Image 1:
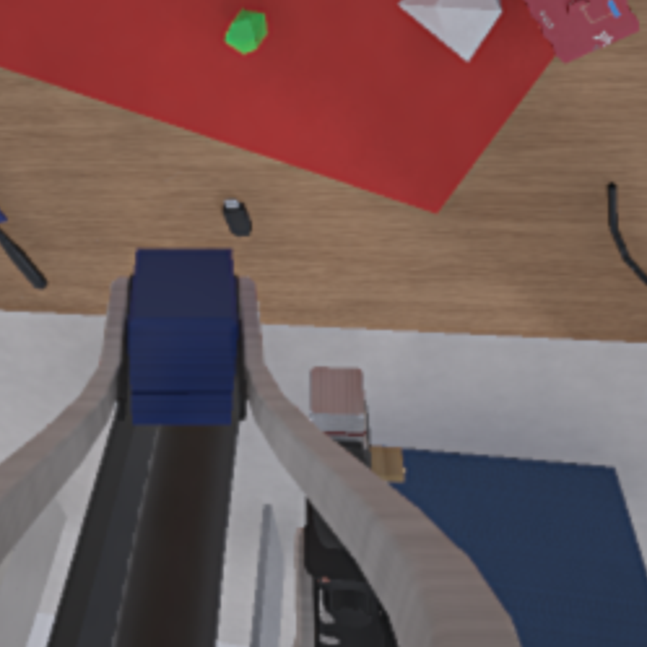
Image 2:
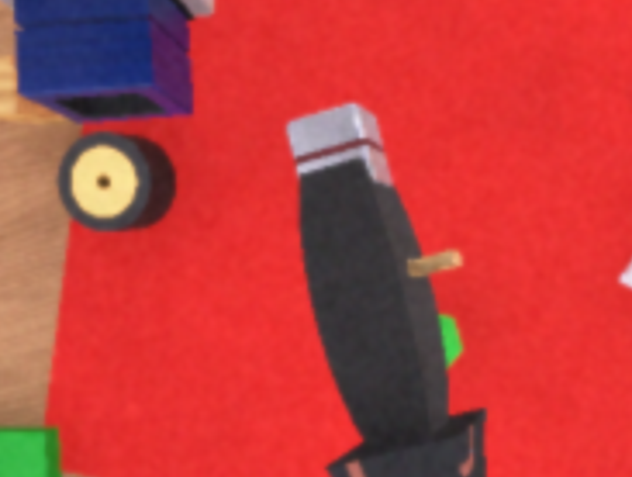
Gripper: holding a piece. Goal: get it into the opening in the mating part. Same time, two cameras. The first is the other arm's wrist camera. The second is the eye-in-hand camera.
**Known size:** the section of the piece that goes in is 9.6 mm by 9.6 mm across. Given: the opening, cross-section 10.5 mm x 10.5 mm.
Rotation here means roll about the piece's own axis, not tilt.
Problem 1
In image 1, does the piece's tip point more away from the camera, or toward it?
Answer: Toward
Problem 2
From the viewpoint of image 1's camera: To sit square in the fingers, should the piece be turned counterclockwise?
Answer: Yes
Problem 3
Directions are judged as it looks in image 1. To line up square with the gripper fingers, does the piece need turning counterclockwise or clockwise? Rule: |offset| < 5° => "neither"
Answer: Counterclockwise
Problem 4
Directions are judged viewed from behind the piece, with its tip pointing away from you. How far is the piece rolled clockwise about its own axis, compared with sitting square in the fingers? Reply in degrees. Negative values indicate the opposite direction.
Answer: -11
